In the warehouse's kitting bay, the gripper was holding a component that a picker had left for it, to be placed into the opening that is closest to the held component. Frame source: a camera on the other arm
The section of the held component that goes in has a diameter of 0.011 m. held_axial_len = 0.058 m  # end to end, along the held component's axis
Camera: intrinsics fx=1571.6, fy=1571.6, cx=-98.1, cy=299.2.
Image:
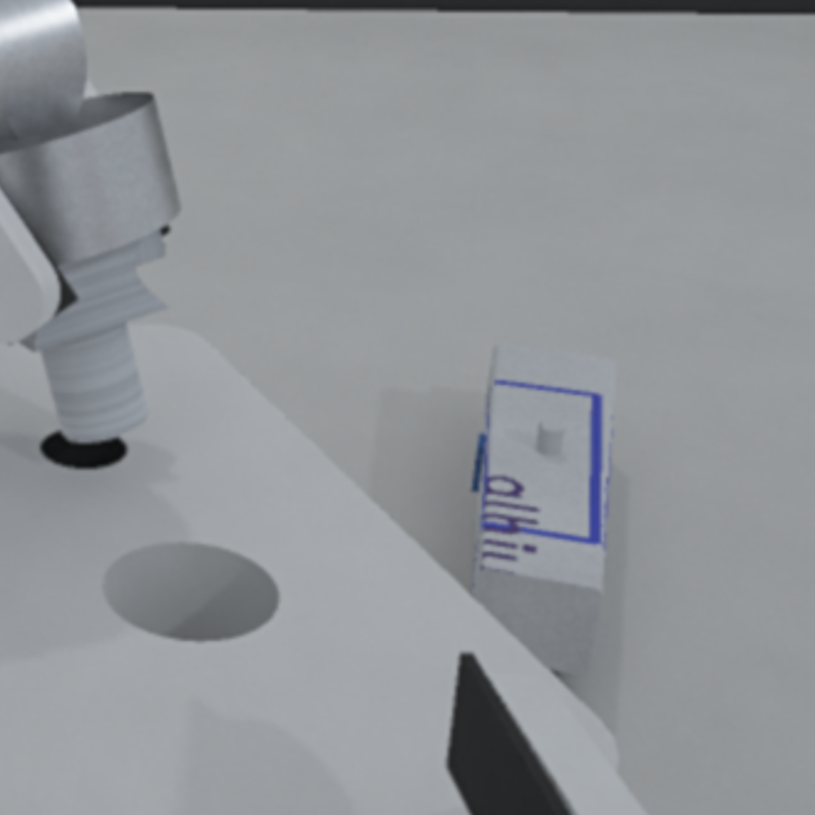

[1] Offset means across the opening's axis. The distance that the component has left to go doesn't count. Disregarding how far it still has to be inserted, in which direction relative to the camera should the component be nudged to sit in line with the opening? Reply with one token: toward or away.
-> away

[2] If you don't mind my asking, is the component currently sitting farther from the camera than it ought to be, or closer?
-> closer

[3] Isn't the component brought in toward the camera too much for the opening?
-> Yes

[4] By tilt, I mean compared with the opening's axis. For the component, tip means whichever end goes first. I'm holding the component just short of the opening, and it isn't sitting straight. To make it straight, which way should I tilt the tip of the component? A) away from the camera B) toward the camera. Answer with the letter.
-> A

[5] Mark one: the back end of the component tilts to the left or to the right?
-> left

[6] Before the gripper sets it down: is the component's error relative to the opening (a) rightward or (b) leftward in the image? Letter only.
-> a
